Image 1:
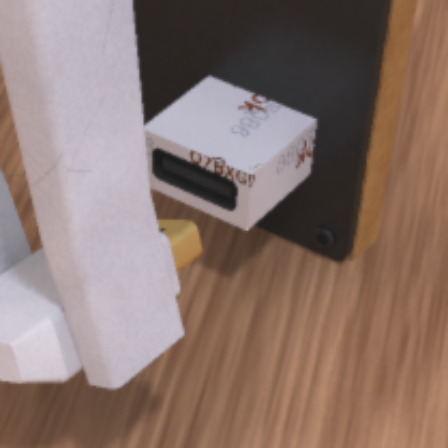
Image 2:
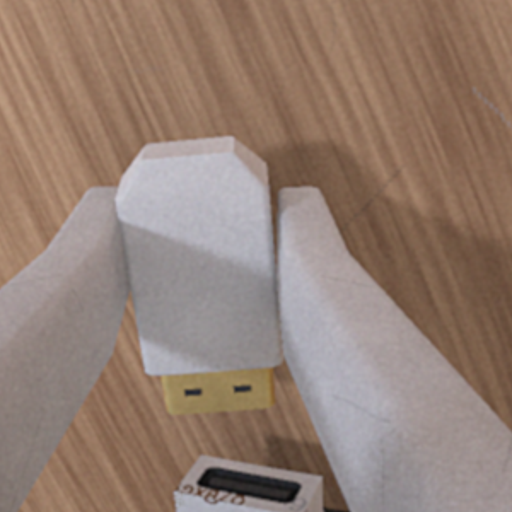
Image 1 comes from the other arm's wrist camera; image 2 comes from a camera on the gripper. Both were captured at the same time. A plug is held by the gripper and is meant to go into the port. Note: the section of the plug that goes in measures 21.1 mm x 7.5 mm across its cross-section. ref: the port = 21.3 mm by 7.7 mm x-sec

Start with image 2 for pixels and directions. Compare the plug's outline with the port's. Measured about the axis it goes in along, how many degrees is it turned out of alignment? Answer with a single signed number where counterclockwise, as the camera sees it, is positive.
+22 degrees

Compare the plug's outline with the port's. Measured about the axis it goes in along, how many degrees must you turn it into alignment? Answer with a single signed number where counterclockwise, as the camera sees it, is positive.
-22 degrees

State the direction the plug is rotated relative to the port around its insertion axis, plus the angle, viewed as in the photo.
counterclockwise, 22°

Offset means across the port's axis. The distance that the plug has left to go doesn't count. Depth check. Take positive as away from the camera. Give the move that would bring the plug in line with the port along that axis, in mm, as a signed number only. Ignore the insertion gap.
-2.3

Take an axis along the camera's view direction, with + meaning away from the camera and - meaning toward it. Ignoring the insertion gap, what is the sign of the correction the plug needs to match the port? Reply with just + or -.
-

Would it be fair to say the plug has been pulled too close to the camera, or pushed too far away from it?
pushed

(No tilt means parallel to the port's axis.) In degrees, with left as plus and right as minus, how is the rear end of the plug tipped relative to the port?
+2°

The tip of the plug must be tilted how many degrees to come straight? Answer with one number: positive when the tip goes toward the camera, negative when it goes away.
+5°

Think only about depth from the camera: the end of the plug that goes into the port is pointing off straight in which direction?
Away from the camera

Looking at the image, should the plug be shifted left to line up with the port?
No
